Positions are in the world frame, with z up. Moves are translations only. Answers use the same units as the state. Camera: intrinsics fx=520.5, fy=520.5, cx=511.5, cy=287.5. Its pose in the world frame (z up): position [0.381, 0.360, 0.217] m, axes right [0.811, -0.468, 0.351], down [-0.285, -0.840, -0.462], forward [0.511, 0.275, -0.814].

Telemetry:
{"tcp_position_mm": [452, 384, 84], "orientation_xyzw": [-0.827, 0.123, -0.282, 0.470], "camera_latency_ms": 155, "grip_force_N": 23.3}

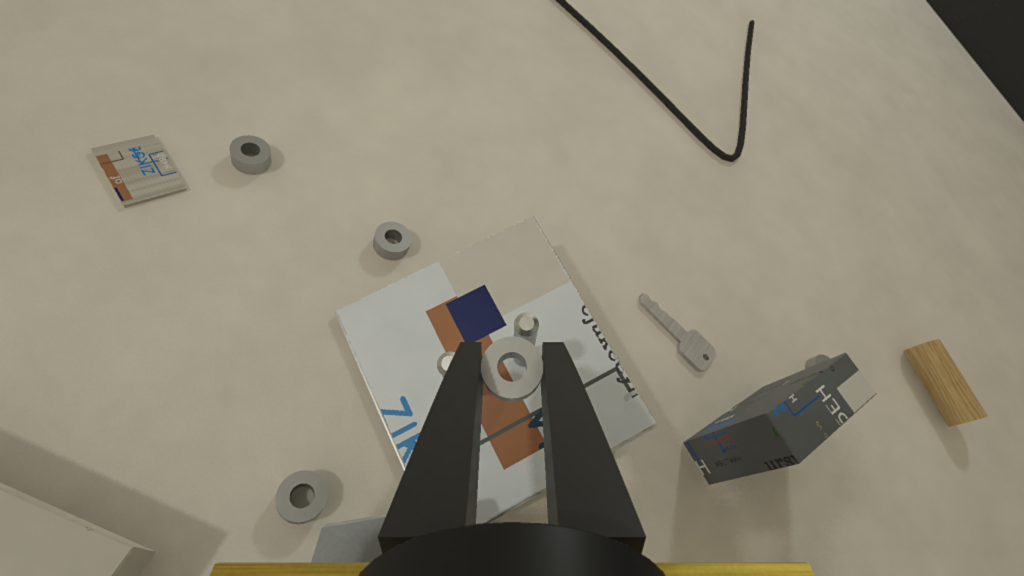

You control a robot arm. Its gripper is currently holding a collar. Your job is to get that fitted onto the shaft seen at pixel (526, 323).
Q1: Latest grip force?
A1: 23.3 N
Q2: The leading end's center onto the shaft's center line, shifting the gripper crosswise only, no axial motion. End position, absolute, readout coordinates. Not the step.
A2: [463, 396, 89]
